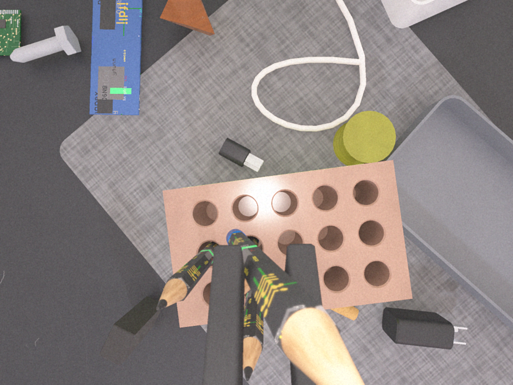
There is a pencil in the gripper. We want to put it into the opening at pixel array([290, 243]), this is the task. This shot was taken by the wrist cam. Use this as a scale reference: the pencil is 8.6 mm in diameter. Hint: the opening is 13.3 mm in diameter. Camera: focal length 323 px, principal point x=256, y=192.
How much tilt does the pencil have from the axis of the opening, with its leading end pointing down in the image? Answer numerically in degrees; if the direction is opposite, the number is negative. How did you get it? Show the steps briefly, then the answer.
Leading end at x=235, y=237
50 mm back along its center line: x=249, y=256
If it were straight, that would be at x=221, y=258
The difference has a component of 1.2 px up in the image
At about 3.25 px/mm, that's 1.2 / 3.25 = 0.4 mm
Its tail end leans asin(0.4 / 50) = 0° that way
Answer: 0

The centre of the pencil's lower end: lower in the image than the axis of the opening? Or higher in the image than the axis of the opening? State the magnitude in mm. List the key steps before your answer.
Leading end at x=235, y=237, opening at x=290, y=243
Gap along the axis ≈ 21.3 mm
Pushed straight in, it lands at x=238, y=232
Its miss has a component of 10.5 px up in the image
Scale that way ≈ 1.9 px/mm
Offset = 10.5 / 1.9 = 5.5 mm
Answer: higher, 5.5 mm

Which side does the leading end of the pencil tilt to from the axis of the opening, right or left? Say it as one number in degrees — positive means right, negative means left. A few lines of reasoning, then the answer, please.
Leading end at x=235, y=237
50 mm back along its center line: x=249, y=256
If it were straight, that would be at x=221, y=258
The difference has a component of 27.8 px right
At about 3.23 px/mm, that's 27.8 / 3.23 = 8.6 mm
Its tail end leans asin(8.6 / 50) = 10° that way, so its leading end points left
Answer: -10
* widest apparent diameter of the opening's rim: 25 px
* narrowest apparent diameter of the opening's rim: 25 px
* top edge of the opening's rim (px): x=290, y=230
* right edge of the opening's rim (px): x=303, y=243
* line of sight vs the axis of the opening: 9 degrees
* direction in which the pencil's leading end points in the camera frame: [-0.15, 0.02, 0.99]
